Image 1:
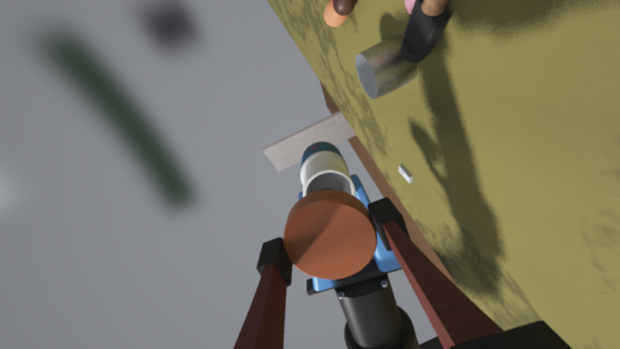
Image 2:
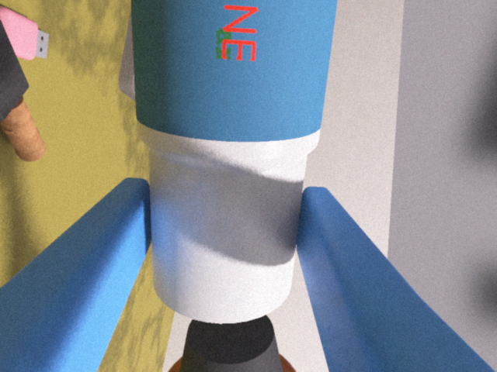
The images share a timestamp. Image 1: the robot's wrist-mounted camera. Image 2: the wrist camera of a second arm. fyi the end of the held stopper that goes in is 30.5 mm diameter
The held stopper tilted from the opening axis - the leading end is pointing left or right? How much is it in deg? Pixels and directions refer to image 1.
right, 3 deg
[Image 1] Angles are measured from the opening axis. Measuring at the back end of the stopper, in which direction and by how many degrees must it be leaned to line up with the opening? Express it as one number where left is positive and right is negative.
-3°
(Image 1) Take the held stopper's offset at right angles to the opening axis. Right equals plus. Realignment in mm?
2.9 mm
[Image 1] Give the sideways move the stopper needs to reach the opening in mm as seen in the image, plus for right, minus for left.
+2.9 mm
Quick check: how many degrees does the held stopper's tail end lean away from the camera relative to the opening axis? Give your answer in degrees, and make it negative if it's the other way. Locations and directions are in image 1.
1
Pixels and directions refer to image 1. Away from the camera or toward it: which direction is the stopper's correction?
Away from the camera.
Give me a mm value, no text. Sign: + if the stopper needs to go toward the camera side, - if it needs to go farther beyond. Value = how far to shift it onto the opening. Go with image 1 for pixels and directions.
-1.1
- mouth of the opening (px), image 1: (329, 194)
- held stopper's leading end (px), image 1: (327, 206)
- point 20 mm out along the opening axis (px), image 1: (332, 209)
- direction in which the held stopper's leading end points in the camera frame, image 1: [0.04, -0.33, 0.94]
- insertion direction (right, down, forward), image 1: [-0.01, -0.31, 0.95]
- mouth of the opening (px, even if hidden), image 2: (222, 277)
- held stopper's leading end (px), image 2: (230, 330)
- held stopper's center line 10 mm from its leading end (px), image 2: (231, 358)
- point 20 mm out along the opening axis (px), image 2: (220, 338)
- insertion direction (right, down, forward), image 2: [0.06, -0.93, -0.37]
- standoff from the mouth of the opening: 18.2 mm
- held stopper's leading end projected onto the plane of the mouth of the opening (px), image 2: (233, 274)
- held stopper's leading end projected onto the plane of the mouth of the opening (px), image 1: (324, 194)
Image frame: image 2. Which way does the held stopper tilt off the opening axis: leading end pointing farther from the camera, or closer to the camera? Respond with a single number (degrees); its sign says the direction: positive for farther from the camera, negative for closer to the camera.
0
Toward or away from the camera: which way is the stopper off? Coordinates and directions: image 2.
Away from the camera
